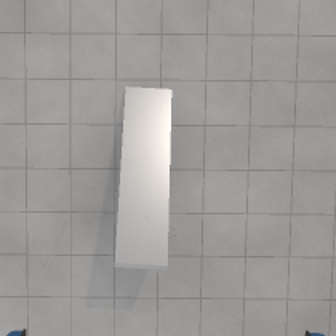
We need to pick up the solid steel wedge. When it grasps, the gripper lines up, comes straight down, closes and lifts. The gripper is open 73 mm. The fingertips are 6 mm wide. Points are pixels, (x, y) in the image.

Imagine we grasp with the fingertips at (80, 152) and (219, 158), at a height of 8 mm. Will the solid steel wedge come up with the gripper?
Yes.
